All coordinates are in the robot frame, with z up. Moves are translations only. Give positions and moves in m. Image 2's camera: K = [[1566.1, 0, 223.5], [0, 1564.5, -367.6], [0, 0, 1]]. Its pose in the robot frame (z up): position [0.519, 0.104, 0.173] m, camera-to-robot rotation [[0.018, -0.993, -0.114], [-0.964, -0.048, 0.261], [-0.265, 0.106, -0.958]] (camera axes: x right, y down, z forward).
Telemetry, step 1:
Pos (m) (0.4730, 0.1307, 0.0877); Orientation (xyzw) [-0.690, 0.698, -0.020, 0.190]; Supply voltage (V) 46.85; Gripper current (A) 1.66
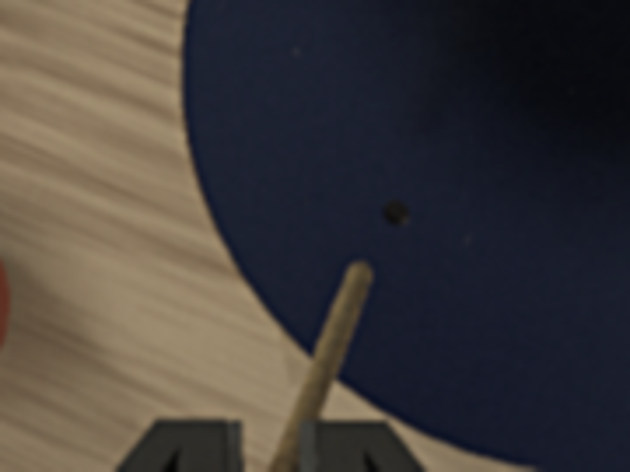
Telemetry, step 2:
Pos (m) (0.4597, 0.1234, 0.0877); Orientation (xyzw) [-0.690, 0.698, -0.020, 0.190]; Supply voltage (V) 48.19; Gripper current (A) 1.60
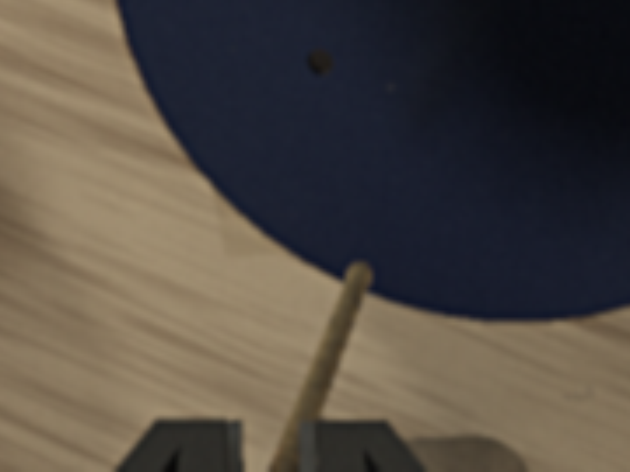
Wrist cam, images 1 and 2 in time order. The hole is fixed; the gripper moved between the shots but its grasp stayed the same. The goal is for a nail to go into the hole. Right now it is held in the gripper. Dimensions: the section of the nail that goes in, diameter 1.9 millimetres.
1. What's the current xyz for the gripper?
(0.4597, 0.1234, 0.0877)
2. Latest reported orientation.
[-0.690, 0.698, -0.020, 0.190]
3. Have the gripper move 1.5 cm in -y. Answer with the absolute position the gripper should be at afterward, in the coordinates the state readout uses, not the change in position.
(0.4597, 0.1084, 0.0877)
